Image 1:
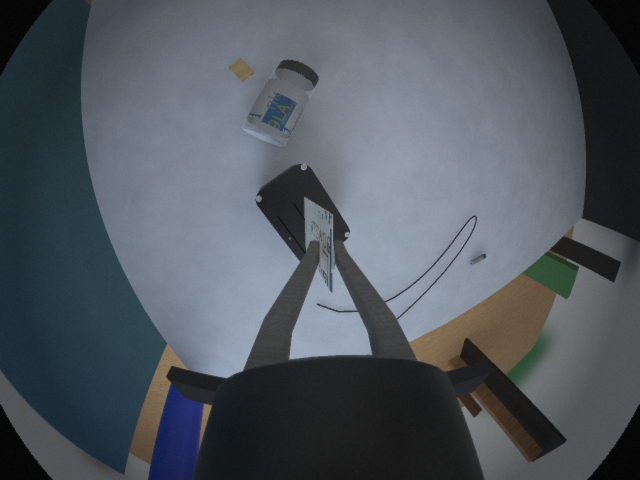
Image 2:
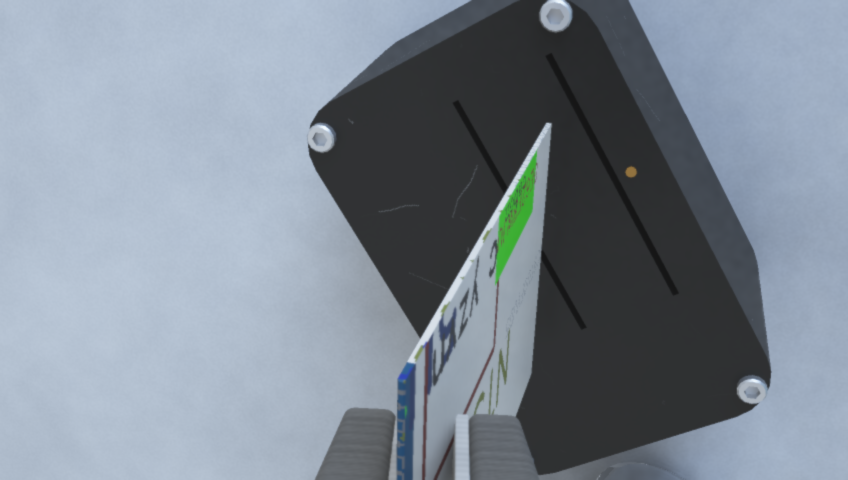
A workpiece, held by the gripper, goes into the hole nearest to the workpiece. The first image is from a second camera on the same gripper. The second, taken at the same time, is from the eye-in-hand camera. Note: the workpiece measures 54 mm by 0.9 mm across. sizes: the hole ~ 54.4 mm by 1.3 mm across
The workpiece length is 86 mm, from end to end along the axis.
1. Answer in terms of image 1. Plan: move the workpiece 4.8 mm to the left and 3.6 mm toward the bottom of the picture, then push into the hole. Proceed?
No. That move goes the wrong way. Swing the workpiece's back end 3° to the left, pivoting on its leading end. Roll it 32° anticlockwise, as seen from its back end. Shift the workpiece 4.8 mm to the right and 3.6 mm toward the bottom of the picture. Then slide it straight in.
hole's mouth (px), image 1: (308, 225)
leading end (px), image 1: (305, 224)
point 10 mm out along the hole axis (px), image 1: (310, 227)
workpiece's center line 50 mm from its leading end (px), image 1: (317, 239)
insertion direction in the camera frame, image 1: [-0.21, -0.31, 0.93]
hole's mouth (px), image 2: (521, 218)
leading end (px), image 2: (538, 255)
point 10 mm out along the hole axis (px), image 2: (513, 240)
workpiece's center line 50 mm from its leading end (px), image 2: (474, 400)
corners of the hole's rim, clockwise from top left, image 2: (454, 107), (460, 104), (584, 323), (578, 325)
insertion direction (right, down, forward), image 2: [0.25, -0.41, 0.88]
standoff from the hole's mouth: 7.9 mm
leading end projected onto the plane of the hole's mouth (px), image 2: (544, 238)
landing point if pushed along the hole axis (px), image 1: (304, 222)
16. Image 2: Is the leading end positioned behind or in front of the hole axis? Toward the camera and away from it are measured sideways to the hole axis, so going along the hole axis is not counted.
behind
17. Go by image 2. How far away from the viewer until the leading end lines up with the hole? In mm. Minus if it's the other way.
-2.4
